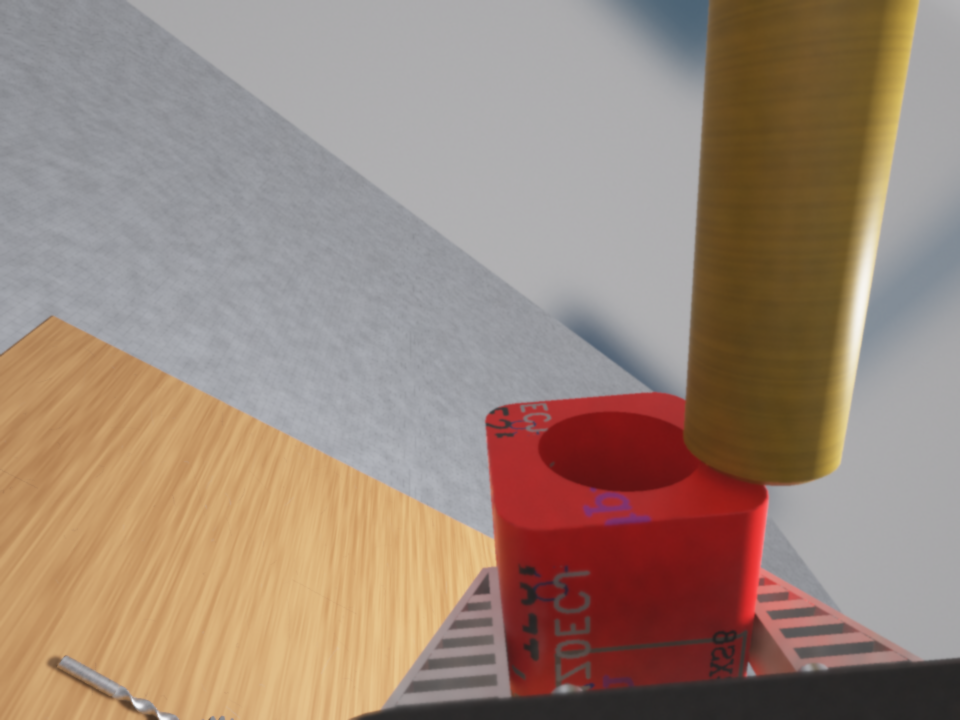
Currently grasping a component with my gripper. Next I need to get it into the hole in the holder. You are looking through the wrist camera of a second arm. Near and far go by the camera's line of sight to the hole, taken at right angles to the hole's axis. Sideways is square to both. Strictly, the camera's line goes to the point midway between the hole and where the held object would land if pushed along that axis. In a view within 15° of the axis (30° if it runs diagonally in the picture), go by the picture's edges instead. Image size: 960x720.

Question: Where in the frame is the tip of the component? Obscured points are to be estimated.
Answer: (757, 452)

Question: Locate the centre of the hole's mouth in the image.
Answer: (616, 446)

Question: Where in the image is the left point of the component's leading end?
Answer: (693, 445)

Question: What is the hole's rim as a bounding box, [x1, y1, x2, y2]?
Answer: [537, 411, 701, 491]

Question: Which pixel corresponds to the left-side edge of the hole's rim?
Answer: (540, 437)

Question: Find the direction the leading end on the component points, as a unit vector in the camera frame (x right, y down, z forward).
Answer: [0.07, 0.94, 0.34]

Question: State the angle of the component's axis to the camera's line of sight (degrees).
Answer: 61 degrees

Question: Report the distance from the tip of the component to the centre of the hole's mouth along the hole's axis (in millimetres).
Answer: 0.2 mm

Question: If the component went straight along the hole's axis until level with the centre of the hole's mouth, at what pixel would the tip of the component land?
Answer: (757, 452)

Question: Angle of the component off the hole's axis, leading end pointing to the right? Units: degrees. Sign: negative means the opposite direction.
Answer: 0

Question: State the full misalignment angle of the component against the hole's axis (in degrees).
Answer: 0 degrees
